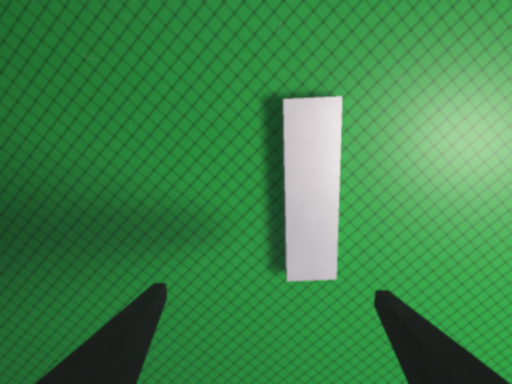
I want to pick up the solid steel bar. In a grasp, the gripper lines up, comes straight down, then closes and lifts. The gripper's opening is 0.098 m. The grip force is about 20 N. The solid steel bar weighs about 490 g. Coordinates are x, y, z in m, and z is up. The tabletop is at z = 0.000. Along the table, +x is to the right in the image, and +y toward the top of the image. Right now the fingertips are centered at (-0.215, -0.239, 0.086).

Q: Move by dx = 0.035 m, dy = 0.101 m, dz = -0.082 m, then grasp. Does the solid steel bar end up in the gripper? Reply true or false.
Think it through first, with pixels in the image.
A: Open fingertips: (245, 73) and (402, 79)
Their height above the table: 0.004 m
Way in: clear.
Between the pads: nothing. They close 0.007 m to the side of it.
Answer: false
